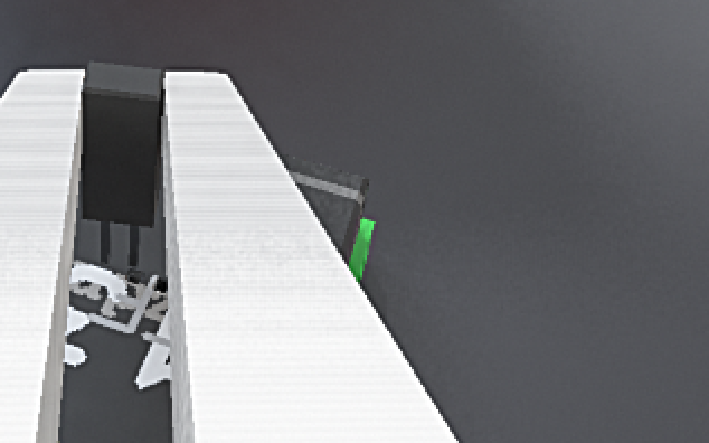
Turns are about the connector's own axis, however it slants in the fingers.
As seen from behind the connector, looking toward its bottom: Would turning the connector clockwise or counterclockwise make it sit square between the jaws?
counterclockwise
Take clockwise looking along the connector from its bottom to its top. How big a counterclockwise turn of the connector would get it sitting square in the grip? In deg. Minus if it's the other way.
-8.7
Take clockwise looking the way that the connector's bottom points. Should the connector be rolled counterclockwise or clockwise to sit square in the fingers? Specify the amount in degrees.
counterclockwise, 8.7°
